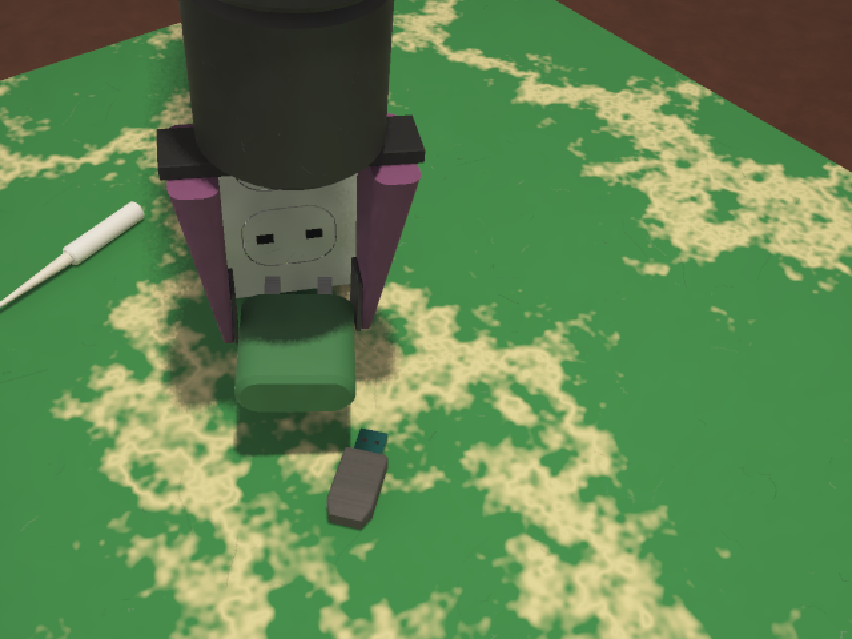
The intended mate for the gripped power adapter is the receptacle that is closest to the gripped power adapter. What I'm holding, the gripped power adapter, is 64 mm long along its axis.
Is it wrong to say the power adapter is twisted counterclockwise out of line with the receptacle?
Yes

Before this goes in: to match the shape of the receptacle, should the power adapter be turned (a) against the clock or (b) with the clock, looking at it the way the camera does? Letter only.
a

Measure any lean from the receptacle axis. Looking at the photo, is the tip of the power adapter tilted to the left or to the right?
To the right.

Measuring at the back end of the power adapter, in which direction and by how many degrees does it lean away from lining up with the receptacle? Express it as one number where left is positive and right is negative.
+8°

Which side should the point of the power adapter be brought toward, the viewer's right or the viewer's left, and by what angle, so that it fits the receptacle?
The viewer's left, 8°
